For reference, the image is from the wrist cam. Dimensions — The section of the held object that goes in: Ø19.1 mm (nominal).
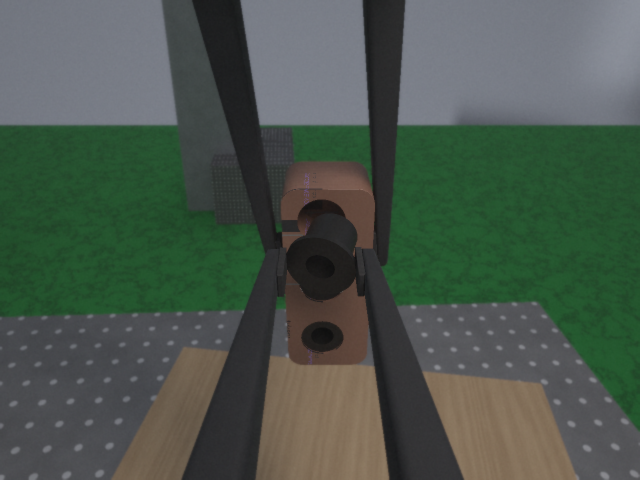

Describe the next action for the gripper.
Swing the held object's tail end 15 degrees right and 8 degrees towards the camera, pivoting on its leading end. Shift the held object 4.4 mm left and 0.8 mm away from the camera. Then slide it straight in.

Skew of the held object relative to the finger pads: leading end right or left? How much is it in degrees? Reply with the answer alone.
Right, 15 degrees
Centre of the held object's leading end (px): (333, 234)
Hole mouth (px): (321, 221)
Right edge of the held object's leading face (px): (357, 237)
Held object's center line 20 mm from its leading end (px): (320, 266)
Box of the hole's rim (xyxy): [297, 199, 345, 242]
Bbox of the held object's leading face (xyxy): [309, 213, 357, 253]
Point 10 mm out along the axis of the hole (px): (321, 233)
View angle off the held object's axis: 39 degrees
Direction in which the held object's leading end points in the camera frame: [0.25, -0.59, 0.77]
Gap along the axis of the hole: 12.3 mm
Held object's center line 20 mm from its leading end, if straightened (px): (334, 261)
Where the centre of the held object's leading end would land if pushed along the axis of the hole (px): (332, 219)
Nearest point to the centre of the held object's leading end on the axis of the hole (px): (321, 236)
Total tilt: 17 degrees
